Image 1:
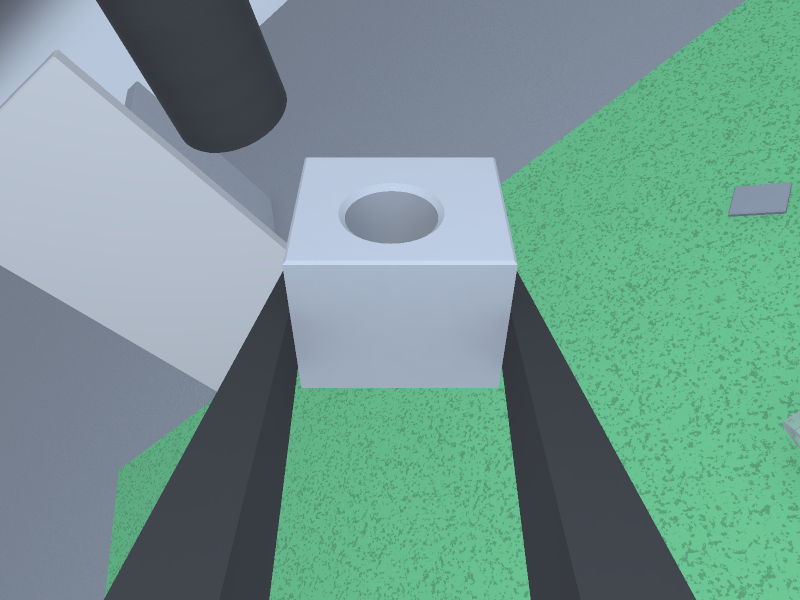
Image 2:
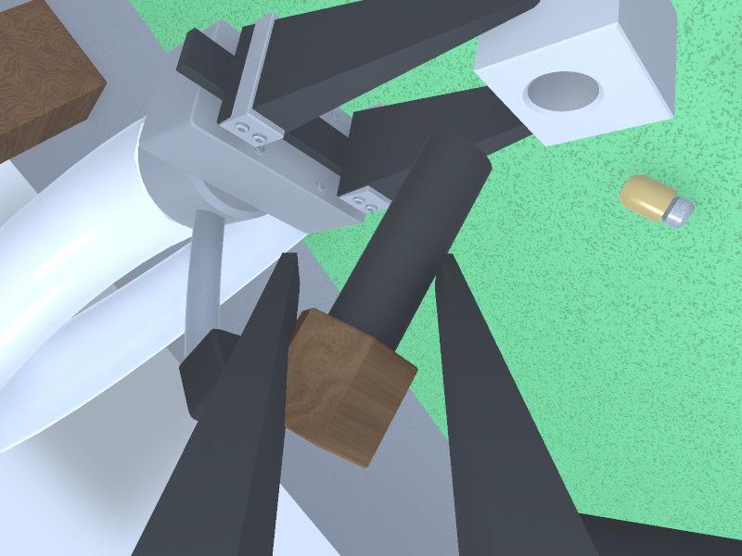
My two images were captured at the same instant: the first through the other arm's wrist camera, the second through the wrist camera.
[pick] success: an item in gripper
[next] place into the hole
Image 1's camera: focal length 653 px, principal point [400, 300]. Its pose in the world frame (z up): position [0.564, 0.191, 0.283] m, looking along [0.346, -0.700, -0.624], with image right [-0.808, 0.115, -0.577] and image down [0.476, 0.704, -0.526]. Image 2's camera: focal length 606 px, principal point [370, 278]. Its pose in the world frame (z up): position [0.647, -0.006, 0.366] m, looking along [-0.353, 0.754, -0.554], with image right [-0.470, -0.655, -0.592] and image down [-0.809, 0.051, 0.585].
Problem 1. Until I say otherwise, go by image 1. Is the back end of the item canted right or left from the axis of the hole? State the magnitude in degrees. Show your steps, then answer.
Tip at [232, 110]
10 mm back along its center line: [206, 59]
If it were straight, that would be at [220, 48]
The difference has a component of 14.2 px left
At about 6.87 px/mm, that's 14.2 / 6.87 = 2.1 mm
Its back end leans asin(2.1 / 10) = 12° that way, so its tip points right
=> Left, 12°
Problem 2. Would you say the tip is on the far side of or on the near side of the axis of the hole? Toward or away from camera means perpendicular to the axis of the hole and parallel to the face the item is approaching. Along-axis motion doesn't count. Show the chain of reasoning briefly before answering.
Image 1: tip at [232, 110], hole at [391, 211]
Image 2: tip at [459, 155], hole at [562, 95]
Let g be the gap along the axis, d the offset away from image 1's camera, and s the offset to the right in image 1
s ≈ -26.7 mm
In image 1 it looks 16.2 mm out along the axis: 0.83 g + 0.56 d + 0.07 s = 16.2
In image 2 it looks 14.6 mm out along the axis: 0.82 g - 0.32 d + 0.47 s = 14.6
Solving: g = 29.0 mm, d = -10.6 mm
=> Near side
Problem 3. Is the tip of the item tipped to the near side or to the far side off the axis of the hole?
Far side
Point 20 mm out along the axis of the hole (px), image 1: [390, 121]
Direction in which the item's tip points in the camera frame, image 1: [0.17, 0.51, 0.84]
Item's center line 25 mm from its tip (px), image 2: [413, 238]
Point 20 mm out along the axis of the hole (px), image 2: [556, 159]
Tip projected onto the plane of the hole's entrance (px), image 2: [472, 59]
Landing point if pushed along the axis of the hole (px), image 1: [258, 253]
